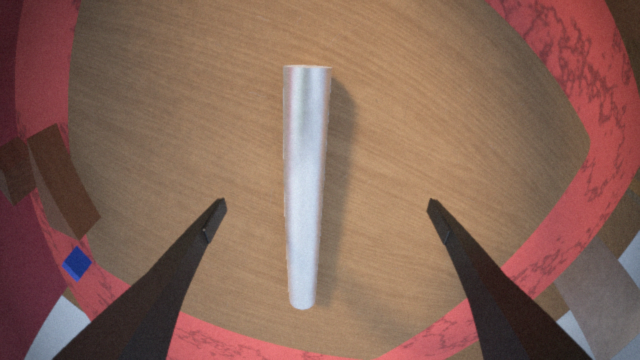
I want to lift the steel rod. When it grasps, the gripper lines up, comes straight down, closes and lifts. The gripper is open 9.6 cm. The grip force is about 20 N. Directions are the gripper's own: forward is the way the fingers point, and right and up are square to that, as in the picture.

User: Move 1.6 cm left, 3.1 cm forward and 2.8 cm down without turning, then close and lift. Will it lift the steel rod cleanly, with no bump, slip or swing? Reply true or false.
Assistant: true
